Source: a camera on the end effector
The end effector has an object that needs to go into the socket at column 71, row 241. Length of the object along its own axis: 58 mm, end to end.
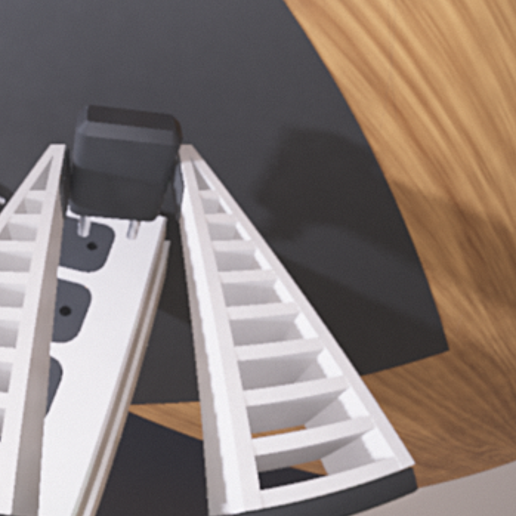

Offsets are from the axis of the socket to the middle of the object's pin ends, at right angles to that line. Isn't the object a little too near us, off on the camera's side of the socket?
Yes
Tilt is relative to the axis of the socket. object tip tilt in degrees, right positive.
-8
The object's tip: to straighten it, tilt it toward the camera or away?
Toward, by 4°.
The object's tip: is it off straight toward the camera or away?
Away, by 4°.
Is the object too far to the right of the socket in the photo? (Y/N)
Y
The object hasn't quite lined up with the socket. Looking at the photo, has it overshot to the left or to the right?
It has overshot to the right.
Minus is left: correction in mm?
-15.0 mm
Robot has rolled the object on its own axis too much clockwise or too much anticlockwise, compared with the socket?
anticlockwise
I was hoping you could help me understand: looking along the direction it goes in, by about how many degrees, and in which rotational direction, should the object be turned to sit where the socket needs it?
16° clockwise
